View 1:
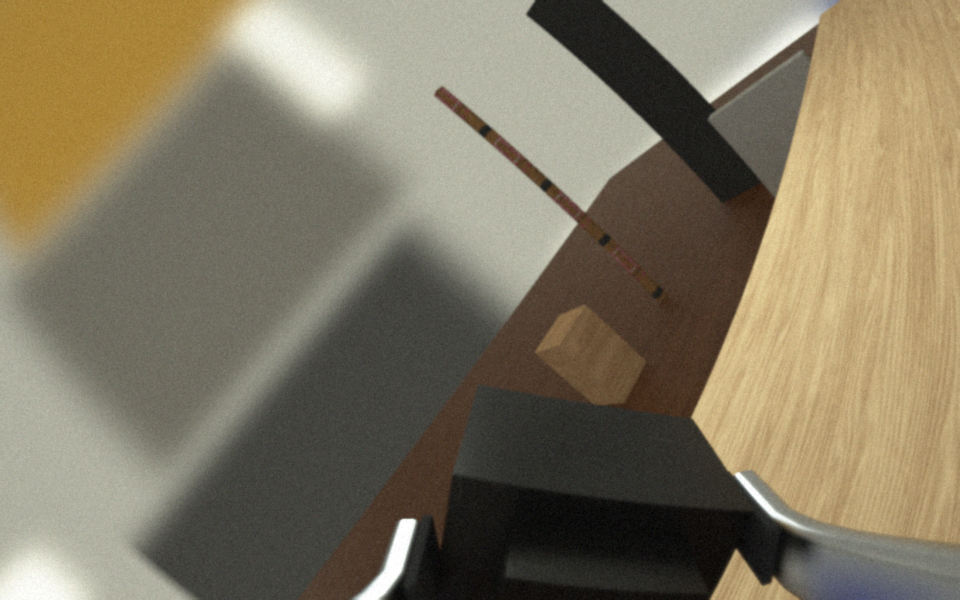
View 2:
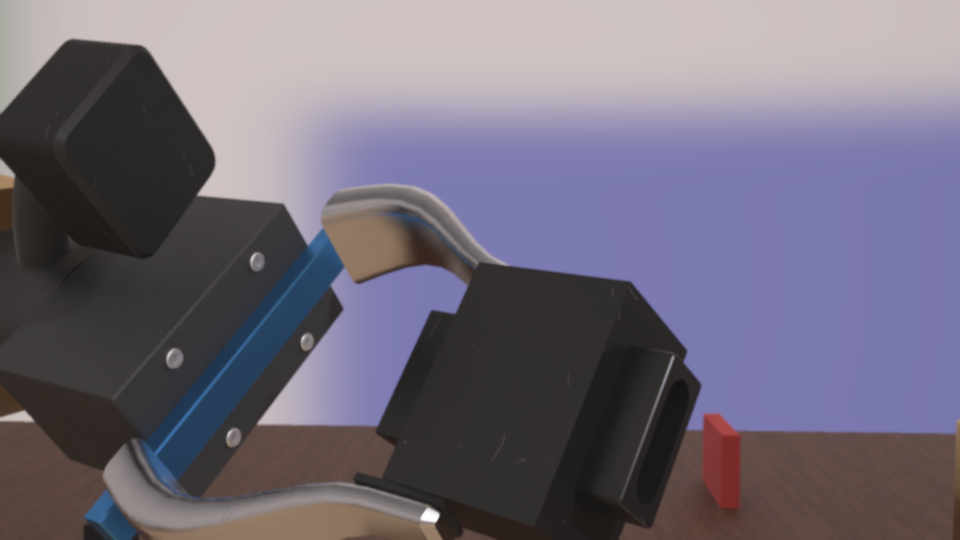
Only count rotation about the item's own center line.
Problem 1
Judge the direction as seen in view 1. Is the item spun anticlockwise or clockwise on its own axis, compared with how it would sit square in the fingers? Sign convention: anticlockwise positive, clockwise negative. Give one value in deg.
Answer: -17
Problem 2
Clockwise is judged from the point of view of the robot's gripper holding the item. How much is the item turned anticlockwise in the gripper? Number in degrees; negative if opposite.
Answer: -17
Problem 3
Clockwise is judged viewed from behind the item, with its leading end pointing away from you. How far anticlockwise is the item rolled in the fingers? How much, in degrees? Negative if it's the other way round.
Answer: -17
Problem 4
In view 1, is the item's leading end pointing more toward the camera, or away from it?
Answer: away
